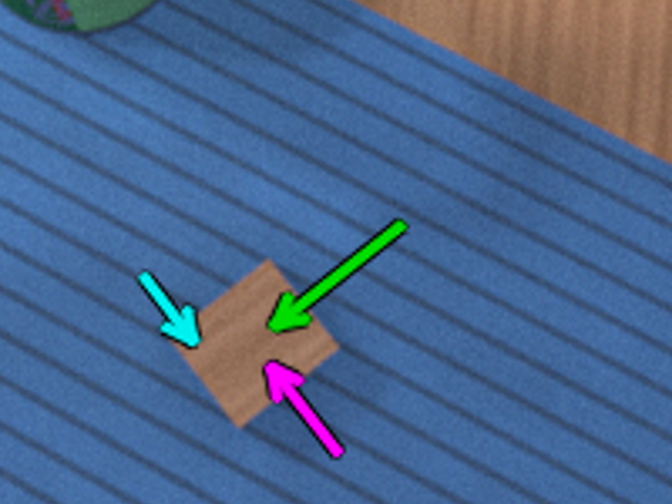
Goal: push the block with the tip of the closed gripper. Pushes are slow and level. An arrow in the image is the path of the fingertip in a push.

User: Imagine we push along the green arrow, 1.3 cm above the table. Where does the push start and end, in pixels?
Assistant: From (400, 225) to (275, 325)

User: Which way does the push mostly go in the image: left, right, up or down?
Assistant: left

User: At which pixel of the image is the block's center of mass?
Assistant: (253, 344)

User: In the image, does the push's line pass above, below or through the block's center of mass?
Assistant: Through it

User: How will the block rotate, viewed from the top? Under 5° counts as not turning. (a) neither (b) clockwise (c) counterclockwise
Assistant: a
